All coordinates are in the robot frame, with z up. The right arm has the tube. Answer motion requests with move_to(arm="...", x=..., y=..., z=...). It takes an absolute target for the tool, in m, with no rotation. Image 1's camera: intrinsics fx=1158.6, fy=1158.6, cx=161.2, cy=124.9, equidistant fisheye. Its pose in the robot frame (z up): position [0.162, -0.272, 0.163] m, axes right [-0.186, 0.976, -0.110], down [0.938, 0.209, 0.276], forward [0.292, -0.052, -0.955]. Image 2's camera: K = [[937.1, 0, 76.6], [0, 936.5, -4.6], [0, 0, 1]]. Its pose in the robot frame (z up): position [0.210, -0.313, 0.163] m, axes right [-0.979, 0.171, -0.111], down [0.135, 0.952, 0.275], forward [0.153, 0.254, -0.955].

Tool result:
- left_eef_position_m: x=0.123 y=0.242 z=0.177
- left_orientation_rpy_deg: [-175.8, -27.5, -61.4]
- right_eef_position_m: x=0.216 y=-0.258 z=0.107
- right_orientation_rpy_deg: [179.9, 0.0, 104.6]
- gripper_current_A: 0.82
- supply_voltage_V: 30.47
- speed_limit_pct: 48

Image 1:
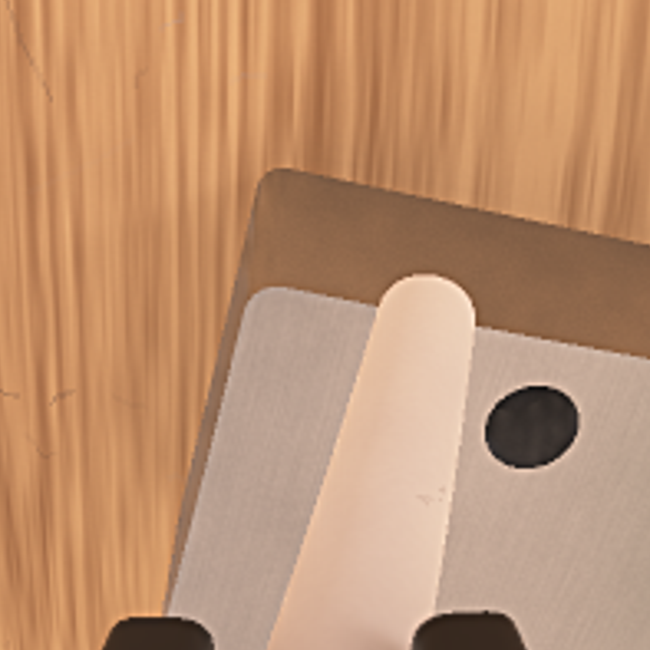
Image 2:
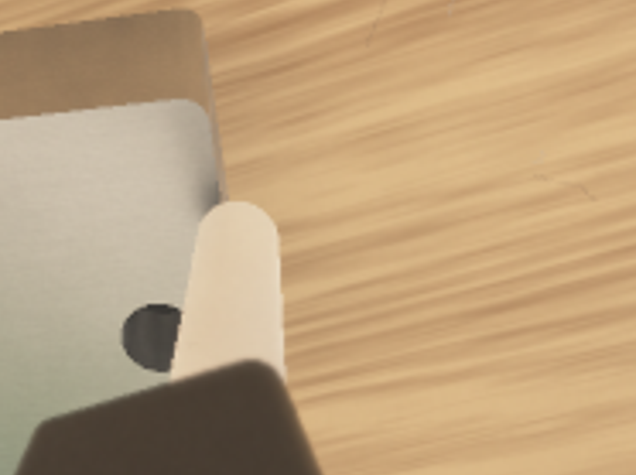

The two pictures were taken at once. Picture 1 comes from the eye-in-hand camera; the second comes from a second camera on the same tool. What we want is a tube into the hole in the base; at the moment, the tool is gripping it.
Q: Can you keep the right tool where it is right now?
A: move_to(arm="right", x=0.216, y=-0.258, z=0.107)
